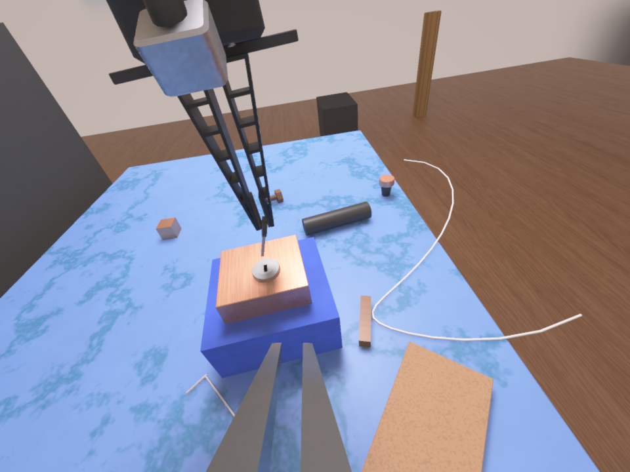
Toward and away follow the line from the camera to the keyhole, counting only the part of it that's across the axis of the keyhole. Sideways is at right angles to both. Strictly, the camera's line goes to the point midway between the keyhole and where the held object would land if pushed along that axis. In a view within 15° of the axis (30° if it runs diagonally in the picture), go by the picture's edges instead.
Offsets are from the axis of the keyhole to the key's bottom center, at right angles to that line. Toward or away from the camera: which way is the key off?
Away from the camera

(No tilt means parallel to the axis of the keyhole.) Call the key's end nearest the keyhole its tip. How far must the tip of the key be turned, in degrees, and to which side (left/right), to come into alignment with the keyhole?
16 degrees, right

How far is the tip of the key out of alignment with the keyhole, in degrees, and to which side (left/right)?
16 degrees, left
